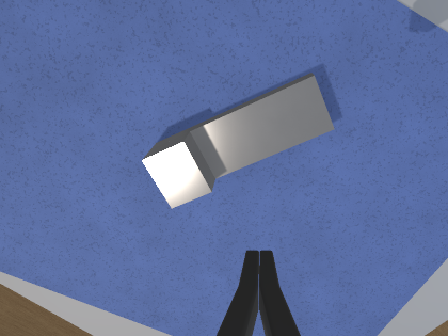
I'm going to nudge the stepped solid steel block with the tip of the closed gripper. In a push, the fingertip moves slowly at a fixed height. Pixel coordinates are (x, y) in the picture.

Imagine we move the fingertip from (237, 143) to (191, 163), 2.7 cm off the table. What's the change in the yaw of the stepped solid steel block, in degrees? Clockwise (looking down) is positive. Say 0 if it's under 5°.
0
